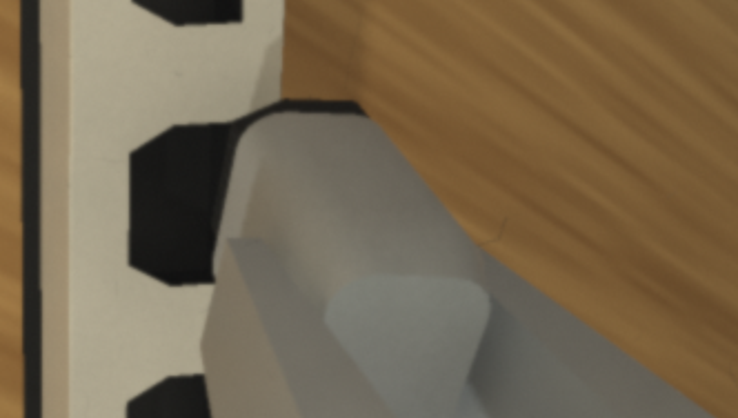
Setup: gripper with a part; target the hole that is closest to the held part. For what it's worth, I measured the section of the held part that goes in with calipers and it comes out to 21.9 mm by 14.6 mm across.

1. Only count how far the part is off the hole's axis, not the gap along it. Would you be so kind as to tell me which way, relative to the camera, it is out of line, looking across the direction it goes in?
Away from the camera

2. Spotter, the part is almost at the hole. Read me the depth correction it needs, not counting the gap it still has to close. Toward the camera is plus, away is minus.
+7.5 mm

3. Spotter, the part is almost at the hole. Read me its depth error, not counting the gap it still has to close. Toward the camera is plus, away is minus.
-7.5 mm

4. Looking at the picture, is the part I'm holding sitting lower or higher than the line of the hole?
higher

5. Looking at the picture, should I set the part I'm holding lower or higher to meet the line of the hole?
lower

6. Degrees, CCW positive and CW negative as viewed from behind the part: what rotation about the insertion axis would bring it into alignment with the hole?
3°

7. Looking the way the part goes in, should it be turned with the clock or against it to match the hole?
Against it

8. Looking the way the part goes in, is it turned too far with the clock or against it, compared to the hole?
With it

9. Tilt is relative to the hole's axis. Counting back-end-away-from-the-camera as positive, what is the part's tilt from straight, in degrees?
-4 degrees

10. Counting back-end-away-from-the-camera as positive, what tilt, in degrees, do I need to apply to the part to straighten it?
4 degrees

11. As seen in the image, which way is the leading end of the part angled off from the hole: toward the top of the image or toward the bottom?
top

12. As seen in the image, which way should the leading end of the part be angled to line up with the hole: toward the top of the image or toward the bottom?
bottom
